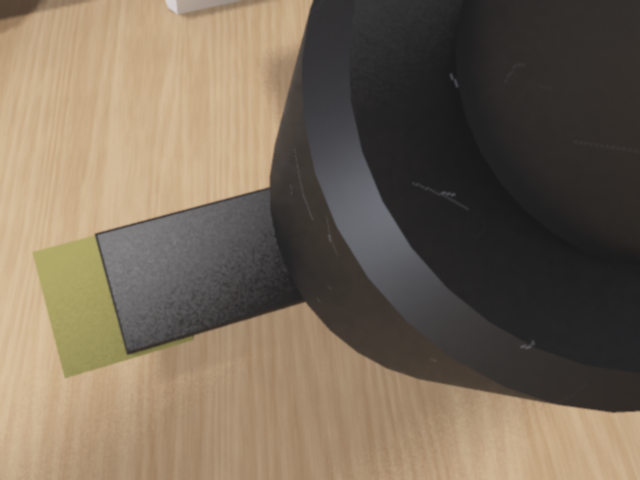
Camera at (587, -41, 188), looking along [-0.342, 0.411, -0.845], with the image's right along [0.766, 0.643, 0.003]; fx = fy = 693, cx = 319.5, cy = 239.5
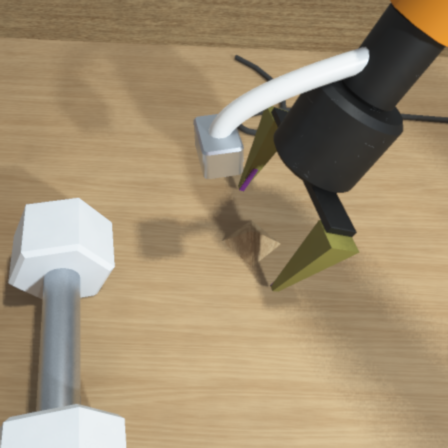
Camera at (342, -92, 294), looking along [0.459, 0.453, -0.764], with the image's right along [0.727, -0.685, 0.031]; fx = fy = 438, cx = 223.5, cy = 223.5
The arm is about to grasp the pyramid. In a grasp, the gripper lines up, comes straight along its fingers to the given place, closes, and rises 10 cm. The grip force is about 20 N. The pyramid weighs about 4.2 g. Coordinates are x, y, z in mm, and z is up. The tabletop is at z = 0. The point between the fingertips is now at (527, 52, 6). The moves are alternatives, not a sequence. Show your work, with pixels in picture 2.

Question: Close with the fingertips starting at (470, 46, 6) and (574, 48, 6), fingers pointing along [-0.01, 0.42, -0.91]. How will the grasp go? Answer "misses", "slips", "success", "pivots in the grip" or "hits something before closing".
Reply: Open fingertips: (211, 276) and (295, 209)
Their height above the table: 6 mm
Way in: clear.
The fingers overlap it by 6 mm from their tips.
They meet a corner or a slope.
That's too steep for friction to hold.
Answer: slips

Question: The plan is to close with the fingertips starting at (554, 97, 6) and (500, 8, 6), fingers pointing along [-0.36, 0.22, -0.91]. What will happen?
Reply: Open fingertips: (241, 190) and (272, 285)
Their height above the table: 6 mm
Way in: clear.
The fingers overlap it by 7 mm from their tips.
They meet a corner or a slope.
That's too steep for friction to hold.
Answer: It slips out of the fingers as they lift.
